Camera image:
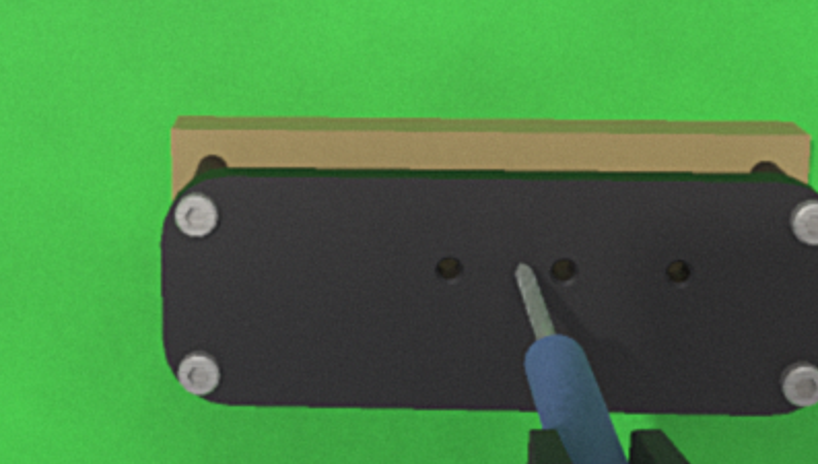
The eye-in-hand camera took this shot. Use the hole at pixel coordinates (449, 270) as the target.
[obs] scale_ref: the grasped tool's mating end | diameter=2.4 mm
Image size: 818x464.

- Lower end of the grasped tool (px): (521, 264)
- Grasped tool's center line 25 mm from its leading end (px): (548, 343)
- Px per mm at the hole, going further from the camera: 6.6
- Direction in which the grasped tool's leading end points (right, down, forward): [0.04, -0.16, 0.99]
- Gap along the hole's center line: 1.3 mm
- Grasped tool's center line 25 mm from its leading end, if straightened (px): (548, 343)
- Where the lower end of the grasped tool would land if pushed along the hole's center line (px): (519, 260)
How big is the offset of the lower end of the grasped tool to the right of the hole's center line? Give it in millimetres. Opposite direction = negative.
10.1
